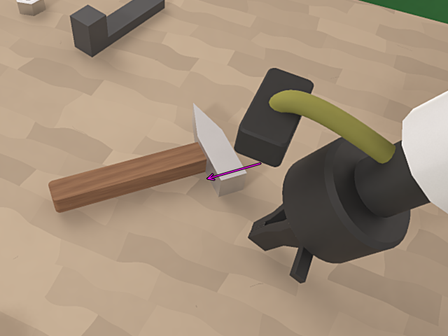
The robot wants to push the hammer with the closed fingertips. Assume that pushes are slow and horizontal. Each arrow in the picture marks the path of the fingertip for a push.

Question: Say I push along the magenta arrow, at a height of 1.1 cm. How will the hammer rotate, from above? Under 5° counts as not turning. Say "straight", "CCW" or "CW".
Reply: CW
